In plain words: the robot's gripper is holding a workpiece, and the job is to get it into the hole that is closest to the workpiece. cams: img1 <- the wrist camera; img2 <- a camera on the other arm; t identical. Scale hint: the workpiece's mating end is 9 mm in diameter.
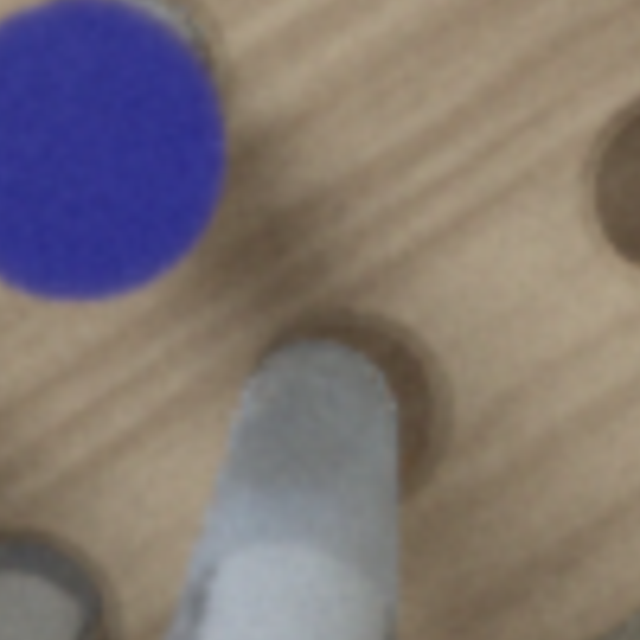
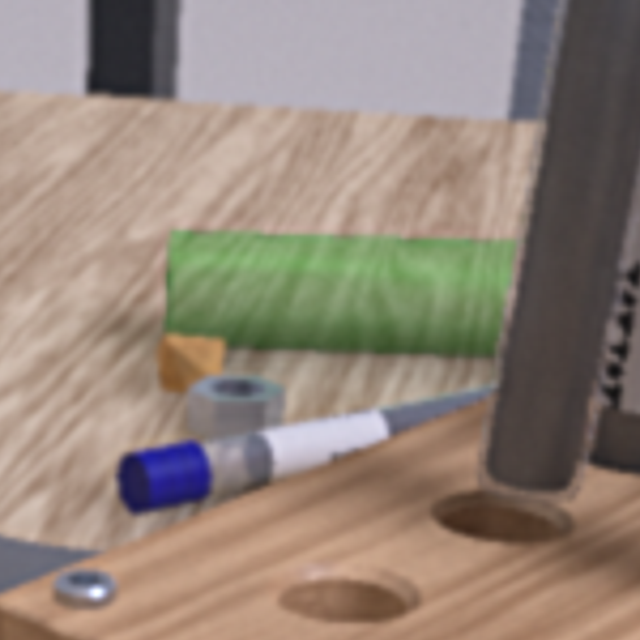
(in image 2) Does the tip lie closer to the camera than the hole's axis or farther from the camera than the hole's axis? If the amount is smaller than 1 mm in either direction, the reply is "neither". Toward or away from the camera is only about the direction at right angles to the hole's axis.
neither
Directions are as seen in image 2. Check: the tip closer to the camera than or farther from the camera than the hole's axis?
Farther
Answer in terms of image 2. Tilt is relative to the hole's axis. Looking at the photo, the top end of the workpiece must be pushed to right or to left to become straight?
left
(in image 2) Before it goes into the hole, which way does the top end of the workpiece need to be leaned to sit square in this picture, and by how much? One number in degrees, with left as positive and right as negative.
2.7°
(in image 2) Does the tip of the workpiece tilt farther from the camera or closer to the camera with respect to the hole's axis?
Closer
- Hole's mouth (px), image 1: [347, 414]
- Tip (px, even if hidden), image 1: [317, 417]
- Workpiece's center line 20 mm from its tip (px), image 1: [306, 491]
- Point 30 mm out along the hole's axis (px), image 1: [377, 518]
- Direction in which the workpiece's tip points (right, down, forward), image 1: [0.05, -0.24, 0.97]
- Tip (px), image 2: [526, 488]
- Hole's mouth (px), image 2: [501, 516]
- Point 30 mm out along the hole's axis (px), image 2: [550, 155]
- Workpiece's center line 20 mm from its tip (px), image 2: [572, 250]
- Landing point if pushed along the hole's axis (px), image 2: [522, 516]
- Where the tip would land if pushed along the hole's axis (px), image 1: [315, 410]
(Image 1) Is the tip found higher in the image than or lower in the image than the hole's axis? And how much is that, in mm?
0 mm
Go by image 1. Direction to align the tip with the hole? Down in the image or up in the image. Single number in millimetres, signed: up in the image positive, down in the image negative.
0
